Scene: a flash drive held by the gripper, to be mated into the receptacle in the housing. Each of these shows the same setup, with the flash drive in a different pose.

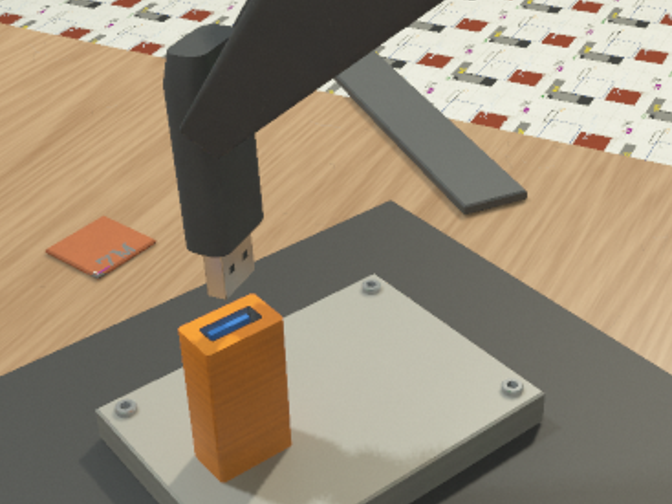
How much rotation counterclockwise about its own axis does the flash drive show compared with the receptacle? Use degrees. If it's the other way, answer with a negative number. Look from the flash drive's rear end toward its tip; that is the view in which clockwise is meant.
+26

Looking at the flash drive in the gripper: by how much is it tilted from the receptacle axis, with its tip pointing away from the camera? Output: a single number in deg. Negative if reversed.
-2

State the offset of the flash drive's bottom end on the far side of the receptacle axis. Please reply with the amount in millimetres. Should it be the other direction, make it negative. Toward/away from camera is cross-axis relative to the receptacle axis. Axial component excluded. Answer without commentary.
+2.7

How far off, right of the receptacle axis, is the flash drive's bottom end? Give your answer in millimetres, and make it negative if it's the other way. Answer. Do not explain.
+1.0

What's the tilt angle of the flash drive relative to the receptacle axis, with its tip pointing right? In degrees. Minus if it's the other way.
+1
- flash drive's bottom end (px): [231, 282]
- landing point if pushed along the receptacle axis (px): [235, 315]
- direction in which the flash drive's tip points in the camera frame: [0.06, 0.85, 0.53]
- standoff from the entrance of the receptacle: 8.4 mm

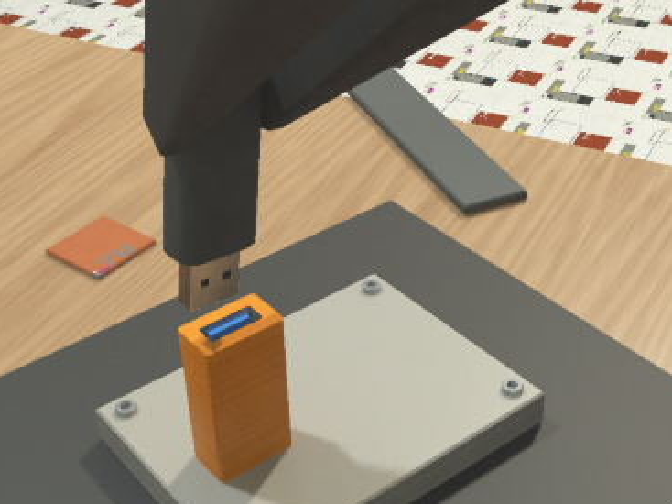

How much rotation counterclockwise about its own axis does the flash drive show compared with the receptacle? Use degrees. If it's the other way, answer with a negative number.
+3

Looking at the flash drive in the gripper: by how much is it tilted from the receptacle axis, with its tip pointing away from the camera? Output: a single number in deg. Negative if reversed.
-4

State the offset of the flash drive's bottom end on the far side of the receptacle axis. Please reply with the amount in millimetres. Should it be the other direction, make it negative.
-1.2

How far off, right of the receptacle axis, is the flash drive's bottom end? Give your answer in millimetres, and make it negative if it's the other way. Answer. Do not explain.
-4.0

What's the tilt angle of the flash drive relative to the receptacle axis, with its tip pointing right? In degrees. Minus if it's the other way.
-7
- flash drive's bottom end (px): [208, 297]
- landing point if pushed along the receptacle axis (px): [212, 329]
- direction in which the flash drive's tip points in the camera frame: [-0.07, 0.87, 0.49]
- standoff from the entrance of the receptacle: 8.1 mm

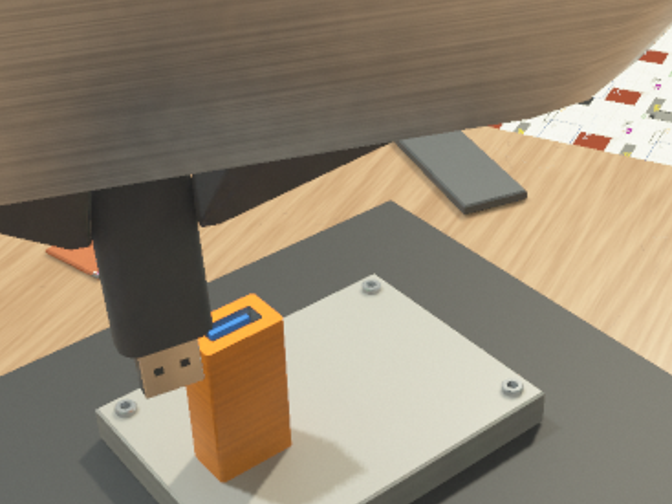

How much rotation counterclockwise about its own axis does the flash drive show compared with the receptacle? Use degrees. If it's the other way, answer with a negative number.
-12

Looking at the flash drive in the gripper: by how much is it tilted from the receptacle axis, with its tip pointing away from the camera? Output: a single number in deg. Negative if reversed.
-2

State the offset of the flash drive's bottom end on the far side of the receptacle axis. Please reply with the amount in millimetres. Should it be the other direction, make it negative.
-17.1

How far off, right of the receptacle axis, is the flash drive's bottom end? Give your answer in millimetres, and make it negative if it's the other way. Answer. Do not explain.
-13.1

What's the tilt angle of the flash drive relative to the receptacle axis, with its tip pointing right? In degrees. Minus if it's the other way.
+2
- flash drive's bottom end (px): [172, 383]
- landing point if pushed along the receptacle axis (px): [172, 385]
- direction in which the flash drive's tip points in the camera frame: [0.08, 0.85, 0.53]
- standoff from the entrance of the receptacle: 0.3 mm

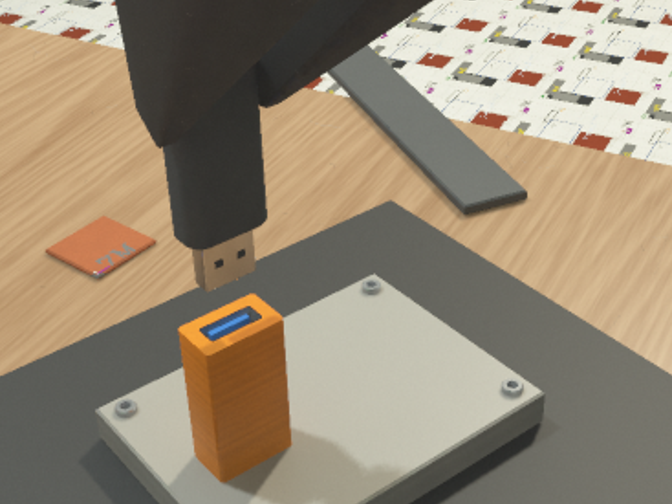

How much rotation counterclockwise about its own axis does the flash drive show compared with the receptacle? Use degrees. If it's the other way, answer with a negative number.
0

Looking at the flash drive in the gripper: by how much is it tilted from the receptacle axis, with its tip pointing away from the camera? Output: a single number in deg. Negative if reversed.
0

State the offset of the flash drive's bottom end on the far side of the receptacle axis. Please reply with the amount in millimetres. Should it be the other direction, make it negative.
0.0

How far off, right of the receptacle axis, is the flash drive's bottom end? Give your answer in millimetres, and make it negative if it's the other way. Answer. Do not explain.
0.0

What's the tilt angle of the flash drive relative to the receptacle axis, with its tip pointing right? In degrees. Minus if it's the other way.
0
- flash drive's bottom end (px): [226, 276]
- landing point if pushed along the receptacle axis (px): [230, 323]
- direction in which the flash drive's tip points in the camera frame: [0.04, 0.83, 0.55]
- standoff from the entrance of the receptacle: 12.0 mm

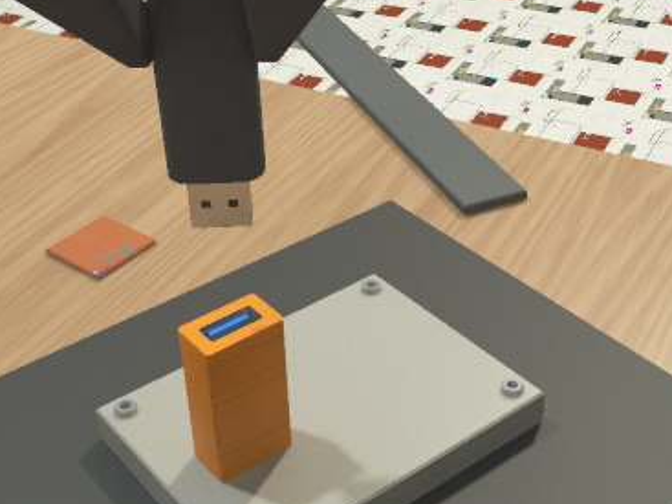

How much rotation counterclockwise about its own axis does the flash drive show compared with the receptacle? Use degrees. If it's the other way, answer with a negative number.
-36

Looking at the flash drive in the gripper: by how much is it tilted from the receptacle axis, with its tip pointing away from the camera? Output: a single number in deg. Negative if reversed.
+2

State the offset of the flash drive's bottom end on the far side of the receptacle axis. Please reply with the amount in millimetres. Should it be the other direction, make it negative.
+2.2

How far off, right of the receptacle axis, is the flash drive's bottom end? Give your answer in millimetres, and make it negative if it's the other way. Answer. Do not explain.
+0.4

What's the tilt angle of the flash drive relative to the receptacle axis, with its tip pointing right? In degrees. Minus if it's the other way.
0
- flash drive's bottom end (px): [222, 221]
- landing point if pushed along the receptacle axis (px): [232, 316]
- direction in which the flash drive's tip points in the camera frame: [0.04, 0.81, 0.58]
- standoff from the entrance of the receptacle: 24.0 mm

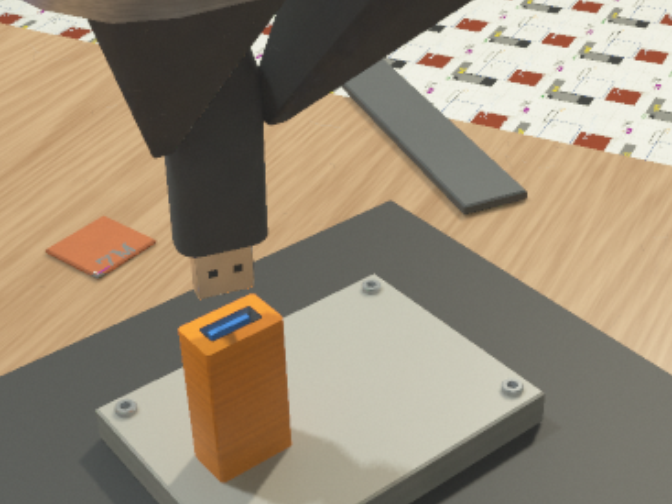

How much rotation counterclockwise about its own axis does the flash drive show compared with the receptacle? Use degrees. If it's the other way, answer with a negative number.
-16

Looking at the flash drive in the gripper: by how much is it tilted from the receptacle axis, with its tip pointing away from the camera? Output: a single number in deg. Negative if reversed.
0

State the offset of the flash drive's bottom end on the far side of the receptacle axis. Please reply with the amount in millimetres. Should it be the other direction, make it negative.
+1.4

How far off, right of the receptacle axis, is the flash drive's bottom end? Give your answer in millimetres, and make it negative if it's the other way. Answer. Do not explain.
-0.7

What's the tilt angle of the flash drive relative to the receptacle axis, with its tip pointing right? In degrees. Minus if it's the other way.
-2
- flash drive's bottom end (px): [223, 287]
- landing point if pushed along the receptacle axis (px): [227, 319]
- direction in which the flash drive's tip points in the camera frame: [0.01, 0.83, 0.55]
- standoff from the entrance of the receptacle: 8.3 mm

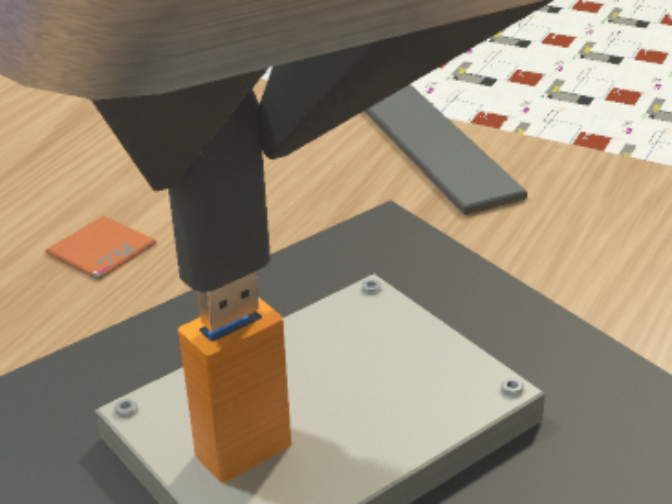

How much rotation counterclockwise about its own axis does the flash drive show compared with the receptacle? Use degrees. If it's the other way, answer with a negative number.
0

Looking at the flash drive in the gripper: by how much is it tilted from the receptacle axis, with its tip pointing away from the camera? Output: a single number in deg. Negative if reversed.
0

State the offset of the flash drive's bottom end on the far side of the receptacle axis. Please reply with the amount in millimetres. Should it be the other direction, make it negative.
0.0

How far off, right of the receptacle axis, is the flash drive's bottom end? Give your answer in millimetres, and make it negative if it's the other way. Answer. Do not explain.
0.0

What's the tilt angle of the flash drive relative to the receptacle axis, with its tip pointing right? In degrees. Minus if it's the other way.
0
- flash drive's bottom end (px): [230, 316]
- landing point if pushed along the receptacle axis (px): [231, 323]
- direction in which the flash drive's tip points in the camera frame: [0.04, 0.83, 0.55]
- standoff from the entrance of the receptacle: 2.0 mm
